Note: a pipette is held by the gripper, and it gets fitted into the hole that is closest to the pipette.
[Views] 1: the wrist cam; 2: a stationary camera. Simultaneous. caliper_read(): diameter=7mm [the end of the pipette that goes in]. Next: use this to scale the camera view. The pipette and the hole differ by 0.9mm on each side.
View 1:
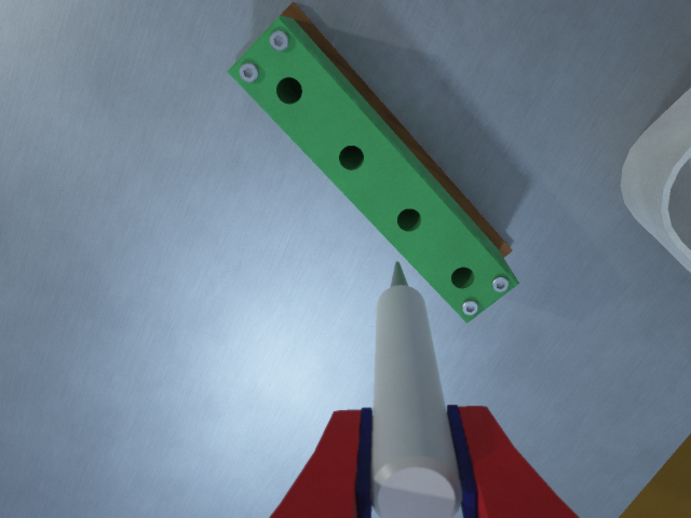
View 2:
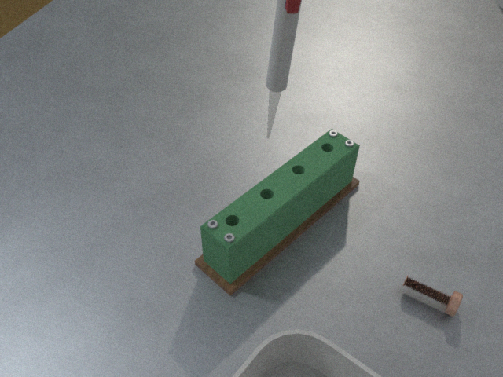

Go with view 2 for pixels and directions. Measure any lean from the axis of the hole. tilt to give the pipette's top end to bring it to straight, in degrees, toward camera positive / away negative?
+2°
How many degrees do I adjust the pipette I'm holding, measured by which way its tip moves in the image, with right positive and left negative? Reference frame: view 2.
5°
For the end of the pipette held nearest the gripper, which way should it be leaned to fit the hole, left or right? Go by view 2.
left
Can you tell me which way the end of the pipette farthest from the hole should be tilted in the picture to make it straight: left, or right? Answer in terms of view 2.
Left
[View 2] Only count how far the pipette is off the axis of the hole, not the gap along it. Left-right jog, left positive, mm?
-1.0 mm
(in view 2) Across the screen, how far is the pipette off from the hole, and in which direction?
1.0 mm to the left
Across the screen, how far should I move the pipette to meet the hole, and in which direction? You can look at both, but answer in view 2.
1.0 mm to the right
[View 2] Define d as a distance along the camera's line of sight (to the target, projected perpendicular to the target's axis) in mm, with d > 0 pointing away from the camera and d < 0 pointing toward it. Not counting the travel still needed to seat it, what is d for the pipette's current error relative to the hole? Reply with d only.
6.3
